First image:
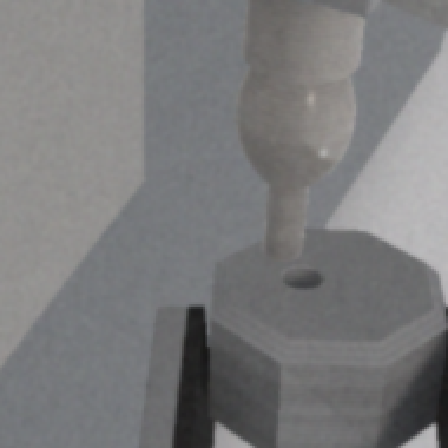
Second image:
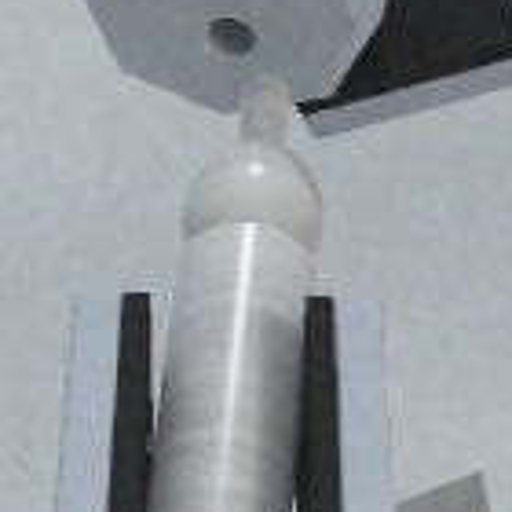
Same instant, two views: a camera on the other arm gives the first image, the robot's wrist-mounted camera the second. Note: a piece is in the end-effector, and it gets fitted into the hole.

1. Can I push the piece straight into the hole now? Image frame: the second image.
No. Swing the piece's back end 4.3° left and 4.4° to the far side, pivoting on its tip. Shift the piece 4.5 mm left. Then slide it straight in.
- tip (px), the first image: (282, 250)
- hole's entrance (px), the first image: (302, 277)
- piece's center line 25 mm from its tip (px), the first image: (301, 47)
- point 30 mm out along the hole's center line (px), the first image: (320, 30)
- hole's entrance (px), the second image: (230, 39)
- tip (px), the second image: (266, 93)
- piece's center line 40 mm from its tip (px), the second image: (229, 419)
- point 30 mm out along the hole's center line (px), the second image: (167, 271)
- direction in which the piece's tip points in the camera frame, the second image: [0.06, -0.67, 0.74]
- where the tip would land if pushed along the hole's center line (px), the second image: (276, 53)
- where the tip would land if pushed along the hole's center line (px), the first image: (279, 293)

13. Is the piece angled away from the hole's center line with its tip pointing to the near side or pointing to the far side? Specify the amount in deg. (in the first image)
far side, 5.9°

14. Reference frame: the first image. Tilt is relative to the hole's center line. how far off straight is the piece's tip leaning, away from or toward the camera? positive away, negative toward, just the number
+5.9°

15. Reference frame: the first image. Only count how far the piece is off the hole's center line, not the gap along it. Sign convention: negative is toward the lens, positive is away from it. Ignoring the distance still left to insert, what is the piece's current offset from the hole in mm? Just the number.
-3.7

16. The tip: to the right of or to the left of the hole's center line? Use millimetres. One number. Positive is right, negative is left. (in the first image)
-2.4

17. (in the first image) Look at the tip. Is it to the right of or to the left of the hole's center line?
left
